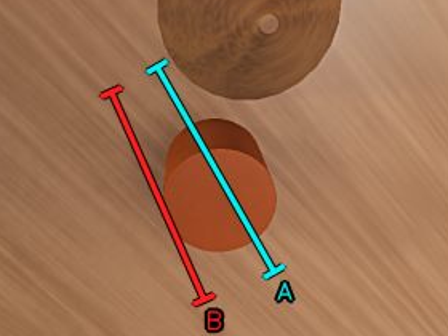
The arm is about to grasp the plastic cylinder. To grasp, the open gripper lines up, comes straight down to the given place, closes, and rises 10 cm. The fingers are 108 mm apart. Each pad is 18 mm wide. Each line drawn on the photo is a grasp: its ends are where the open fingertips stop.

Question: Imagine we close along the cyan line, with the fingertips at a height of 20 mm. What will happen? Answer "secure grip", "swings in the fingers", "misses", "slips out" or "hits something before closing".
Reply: secure grip
